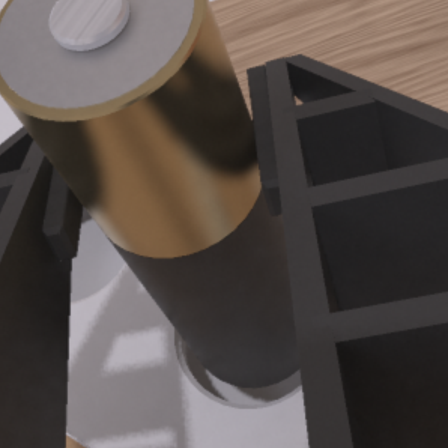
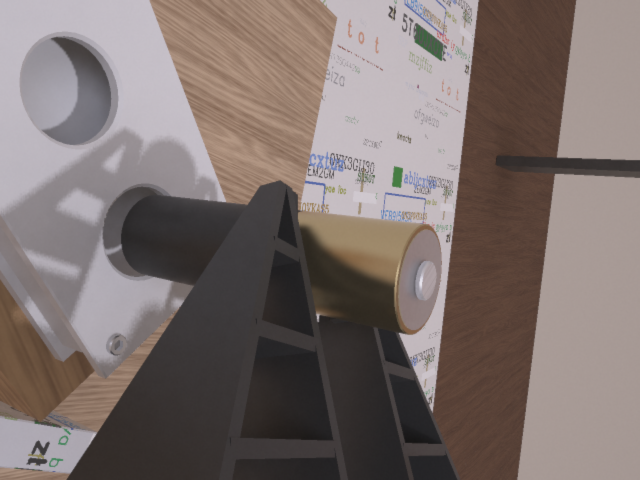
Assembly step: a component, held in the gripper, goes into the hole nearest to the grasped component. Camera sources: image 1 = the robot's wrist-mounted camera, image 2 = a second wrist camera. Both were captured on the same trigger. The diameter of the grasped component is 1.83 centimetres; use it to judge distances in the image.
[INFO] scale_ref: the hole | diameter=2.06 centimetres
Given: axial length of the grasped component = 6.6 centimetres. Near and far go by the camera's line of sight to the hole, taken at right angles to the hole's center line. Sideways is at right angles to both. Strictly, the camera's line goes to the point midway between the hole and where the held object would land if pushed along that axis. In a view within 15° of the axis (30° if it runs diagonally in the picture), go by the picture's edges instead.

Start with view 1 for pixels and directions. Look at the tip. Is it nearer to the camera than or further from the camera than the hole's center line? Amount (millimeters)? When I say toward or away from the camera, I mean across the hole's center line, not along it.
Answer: 0 mm
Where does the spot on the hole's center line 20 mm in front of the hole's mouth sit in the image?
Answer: (217, 270)
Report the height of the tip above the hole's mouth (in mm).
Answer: 2 mm
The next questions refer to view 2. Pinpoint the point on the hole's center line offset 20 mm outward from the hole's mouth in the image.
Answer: (208, 242)
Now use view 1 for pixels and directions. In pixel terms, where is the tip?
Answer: (253, 322)
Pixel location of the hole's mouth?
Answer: (250, 329)
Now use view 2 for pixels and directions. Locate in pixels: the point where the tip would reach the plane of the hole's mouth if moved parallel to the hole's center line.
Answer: (147, 234)
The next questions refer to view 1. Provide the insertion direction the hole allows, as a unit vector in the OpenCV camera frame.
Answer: [0.29, 0.55, 0.78]
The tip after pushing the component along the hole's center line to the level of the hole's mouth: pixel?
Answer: (256, 328)
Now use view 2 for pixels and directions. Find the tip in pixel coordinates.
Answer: (154, 235)
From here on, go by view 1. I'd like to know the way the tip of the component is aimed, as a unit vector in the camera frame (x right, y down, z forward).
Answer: [0.29, 0.55, 0.78]
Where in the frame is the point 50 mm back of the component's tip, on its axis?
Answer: (148, 125)
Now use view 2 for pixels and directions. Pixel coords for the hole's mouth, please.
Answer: (144, 232)
